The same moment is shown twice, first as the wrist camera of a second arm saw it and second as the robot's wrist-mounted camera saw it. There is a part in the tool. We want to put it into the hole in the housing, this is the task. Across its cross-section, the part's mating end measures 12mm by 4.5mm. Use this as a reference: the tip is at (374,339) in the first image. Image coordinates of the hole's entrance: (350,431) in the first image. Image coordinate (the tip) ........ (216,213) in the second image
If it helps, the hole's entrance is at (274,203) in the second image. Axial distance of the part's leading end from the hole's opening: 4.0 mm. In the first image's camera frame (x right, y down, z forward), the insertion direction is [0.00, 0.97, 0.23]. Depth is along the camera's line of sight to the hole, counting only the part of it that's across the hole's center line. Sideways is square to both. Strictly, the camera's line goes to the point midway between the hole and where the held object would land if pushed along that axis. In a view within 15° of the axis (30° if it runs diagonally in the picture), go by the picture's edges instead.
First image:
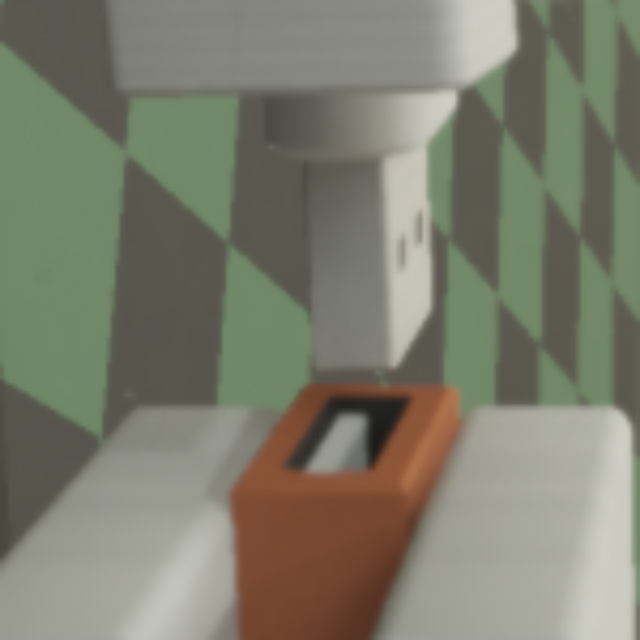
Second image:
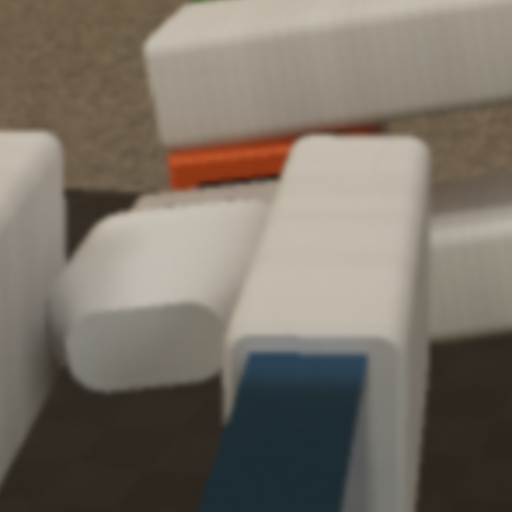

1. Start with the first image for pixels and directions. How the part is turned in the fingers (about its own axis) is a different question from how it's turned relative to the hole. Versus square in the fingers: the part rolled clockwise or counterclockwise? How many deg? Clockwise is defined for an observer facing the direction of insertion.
Counterclockwise, 8°
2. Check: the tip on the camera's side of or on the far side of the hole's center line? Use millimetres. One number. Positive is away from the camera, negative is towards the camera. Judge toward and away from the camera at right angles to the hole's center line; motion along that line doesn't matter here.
3.9
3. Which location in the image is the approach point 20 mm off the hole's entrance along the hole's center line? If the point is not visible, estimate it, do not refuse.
(335,71)
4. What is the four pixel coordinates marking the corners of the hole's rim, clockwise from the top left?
(329,394), (415,395), (373,471), (279,470)
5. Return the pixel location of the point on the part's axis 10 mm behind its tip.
(366,164)
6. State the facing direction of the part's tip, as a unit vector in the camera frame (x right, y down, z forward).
[0.01, 0.97, 0.23]
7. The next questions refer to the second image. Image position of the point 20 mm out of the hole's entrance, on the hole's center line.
(241,278)
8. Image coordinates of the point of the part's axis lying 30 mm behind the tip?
(148,343)
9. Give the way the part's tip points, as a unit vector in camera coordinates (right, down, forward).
[0.01, -0.16, 0.99]
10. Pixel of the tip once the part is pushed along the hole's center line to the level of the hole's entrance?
(224,200)
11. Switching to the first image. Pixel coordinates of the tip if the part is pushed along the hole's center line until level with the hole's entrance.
(377,406)
